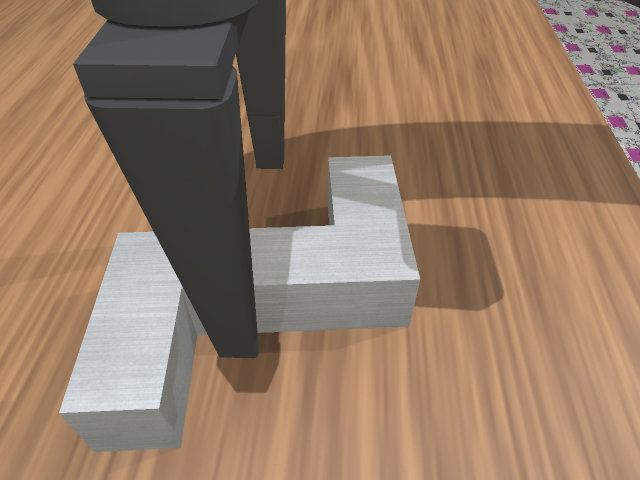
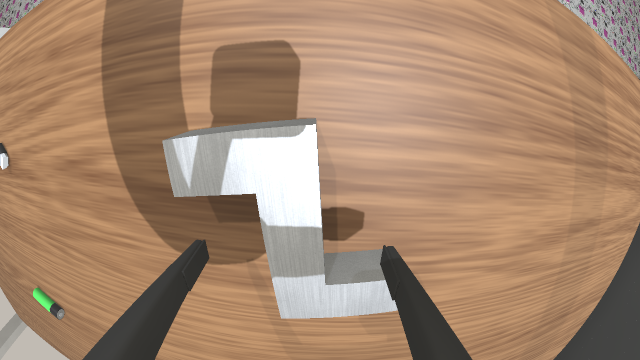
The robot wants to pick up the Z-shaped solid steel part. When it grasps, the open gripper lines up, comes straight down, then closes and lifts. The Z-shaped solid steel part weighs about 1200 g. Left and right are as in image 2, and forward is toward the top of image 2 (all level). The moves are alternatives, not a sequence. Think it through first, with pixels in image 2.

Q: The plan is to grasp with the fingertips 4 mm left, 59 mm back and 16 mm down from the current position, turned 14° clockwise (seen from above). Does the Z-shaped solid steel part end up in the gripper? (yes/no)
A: Open fingertips: (231, 297) and (355, 321)
Their height above the table: 20 mm
Way in: clear.
The fingers overlap it by 9 mm from their tips.
They meet a corner or a slope.
That's too steep for friction to hold.
Answer: no

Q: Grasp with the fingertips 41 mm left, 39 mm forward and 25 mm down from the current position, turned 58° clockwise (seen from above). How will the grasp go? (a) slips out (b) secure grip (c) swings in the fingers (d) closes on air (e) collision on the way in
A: Open fingertips: (173, 93) and (259, 220)
Their height above the table: 10 mm
Way in: a finger hits the Z-shaped solid steel part at (264, 241).
Answer: e

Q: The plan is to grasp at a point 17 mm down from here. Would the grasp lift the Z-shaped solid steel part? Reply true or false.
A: Open fingertips: (219, 231) and (374, 235)
Their height above the table: 18 mm
Way in: clear.
The fingers overlap it by 11 mm from their tips.
Width at the pads: 28 mm
Once gripped, the pads press on it about 5° from head-on.
Weight: about 1200 g
Center of mass: (295, 229), 1 mm horizontally from the middle of where it's gripped
The pads can hold that.
Answer: true

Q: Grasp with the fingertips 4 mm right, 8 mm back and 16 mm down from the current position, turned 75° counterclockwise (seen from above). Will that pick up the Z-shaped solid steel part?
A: Open fingertips: (286, 300) and (326, 177)
Their height above the table: 19 mm
Way in: a finger hits the Z-shaped solid steel part at (319, 181).
Answer: No

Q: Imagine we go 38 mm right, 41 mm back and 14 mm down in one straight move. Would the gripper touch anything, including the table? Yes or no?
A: Path of the gripper's tip: (291, 254) to (363, 294)
Height above the table: 35 mm to 22 mm
After 44 mm, a finger hits the Z-shaped solid steel part at (273, 284).
Answer: Yes
